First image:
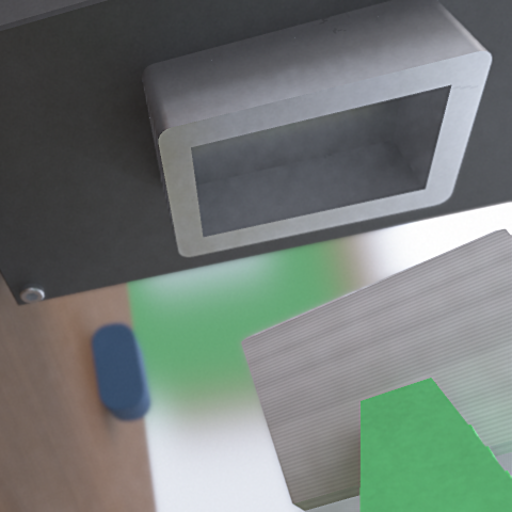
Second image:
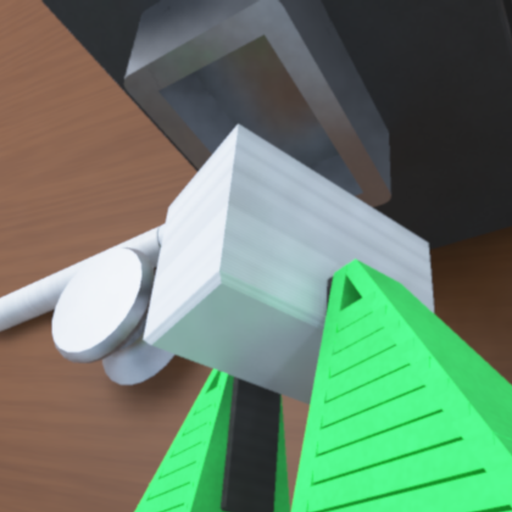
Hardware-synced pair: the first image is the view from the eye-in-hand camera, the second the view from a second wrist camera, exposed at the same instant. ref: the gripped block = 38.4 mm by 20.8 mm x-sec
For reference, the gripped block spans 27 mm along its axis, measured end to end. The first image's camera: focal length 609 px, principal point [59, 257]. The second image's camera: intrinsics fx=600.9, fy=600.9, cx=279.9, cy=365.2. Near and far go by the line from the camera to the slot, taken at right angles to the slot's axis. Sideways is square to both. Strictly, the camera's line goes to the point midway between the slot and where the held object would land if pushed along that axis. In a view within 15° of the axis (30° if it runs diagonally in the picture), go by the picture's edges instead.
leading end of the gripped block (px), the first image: [379, 315]
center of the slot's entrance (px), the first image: [313, 169]
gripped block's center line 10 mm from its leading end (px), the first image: [407, 370]
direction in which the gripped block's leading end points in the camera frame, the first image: [-0.07, -0.75, 0.65]
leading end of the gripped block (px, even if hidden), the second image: [301, 221]
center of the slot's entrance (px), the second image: [269, 146]
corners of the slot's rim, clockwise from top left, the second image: [158, 91], [264, 34], [363, 192], [272, 225]
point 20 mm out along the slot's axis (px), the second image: [262, 224]
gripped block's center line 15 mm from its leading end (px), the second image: [297, 294]
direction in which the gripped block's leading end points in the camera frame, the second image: [0.05, -0.87, 0.49]
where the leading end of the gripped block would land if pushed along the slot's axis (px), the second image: [306, 118]
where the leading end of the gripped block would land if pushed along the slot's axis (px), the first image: [325, 204]

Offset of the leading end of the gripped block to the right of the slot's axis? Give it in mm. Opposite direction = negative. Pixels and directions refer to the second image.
6.8

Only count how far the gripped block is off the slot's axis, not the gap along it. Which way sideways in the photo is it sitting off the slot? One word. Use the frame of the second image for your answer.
right

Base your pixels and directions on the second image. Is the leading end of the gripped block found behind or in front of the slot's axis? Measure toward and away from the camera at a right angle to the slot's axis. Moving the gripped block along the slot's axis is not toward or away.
in front

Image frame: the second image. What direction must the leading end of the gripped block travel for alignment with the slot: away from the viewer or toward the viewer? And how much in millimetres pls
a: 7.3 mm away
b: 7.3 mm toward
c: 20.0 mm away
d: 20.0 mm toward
a

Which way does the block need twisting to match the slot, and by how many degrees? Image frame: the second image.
Clockwise, 23°

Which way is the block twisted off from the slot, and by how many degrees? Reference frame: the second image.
Counterclockwise, 23°

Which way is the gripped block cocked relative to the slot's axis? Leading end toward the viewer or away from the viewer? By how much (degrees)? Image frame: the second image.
1 deg away

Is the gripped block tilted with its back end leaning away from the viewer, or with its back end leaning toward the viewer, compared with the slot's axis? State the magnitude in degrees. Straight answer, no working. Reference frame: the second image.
1 deg toward
